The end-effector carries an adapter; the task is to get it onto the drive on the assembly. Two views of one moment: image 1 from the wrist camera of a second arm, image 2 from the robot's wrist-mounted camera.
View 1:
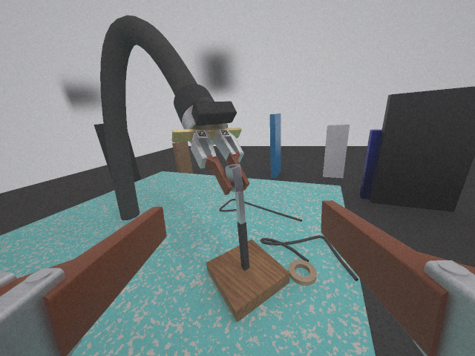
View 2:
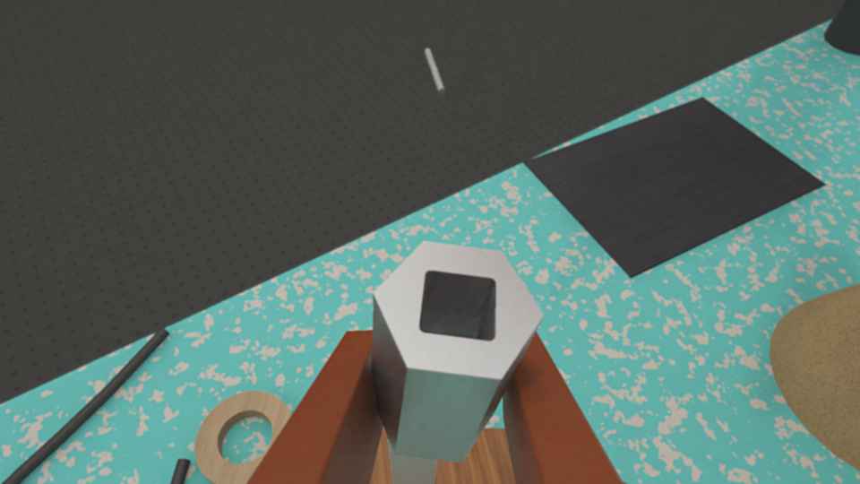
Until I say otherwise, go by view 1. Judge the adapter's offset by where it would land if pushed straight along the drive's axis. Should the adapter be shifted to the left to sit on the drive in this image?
No
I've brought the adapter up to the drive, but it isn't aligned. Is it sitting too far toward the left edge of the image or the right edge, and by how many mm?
The left edge, 3.2 mm
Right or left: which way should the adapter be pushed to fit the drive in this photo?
It should be pushed to the right.
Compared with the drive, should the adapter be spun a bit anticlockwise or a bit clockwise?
anticlockwise
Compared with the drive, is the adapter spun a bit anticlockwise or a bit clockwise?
clockwise
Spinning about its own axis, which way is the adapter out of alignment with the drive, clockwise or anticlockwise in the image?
It's out clockwise.
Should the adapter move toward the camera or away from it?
away
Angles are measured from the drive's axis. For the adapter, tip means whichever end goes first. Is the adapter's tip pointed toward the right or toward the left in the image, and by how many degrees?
Toward the right, 5°
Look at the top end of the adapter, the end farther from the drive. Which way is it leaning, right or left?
Left
